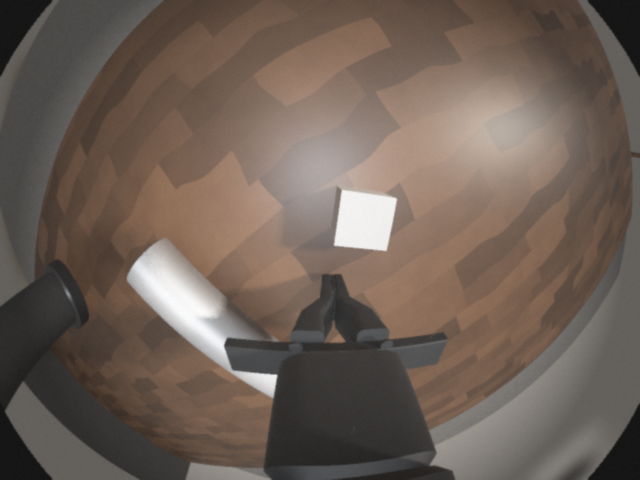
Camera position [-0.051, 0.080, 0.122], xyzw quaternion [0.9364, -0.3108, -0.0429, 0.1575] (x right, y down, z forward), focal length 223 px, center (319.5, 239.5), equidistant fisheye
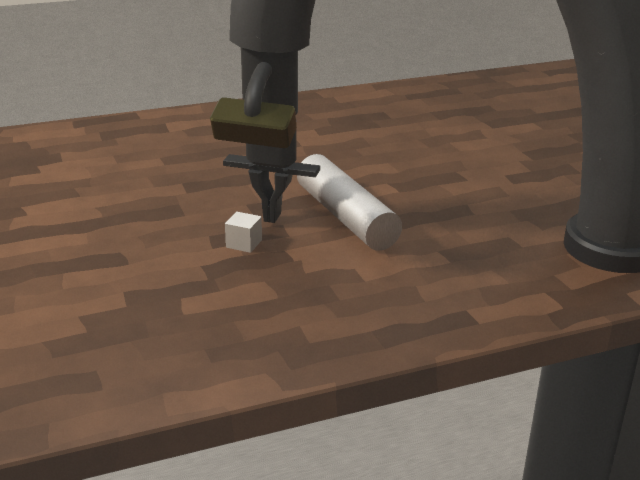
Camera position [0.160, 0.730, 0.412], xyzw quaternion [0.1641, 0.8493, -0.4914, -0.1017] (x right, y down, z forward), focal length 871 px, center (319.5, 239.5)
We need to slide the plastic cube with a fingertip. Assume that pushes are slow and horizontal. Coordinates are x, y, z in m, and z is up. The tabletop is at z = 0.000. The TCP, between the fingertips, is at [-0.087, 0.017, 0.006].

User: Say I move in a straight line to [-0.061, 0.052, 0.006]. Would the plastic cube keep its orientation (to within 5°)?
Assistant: No.

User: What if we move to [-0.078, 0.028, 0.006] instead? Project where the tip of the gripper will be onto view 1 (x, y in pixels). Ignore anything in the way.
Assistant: [333, 269]

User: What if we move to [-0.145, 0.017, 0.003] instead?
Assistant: [264, 327]

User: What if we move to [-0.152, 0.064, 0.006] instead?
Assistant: [208, 288]
